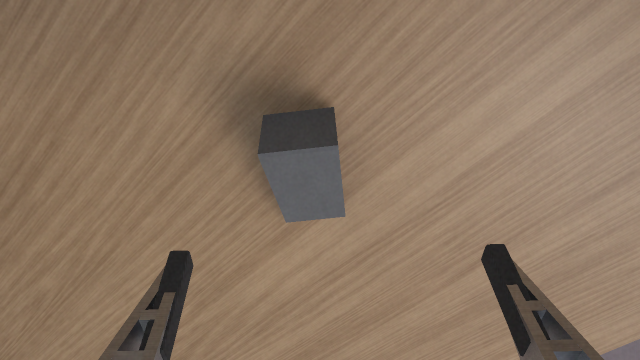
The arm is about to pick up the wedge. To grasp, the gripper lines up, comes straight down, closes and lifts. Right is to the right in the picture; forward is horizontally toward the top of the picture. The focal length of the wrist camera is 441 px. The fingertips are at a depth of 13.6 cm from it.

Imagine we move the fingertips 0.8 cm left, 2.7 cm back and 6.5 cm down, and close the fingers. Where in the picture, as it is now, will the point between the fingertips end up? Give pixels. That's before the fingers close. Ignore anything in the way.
(310, 187)

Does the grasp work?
Yes.
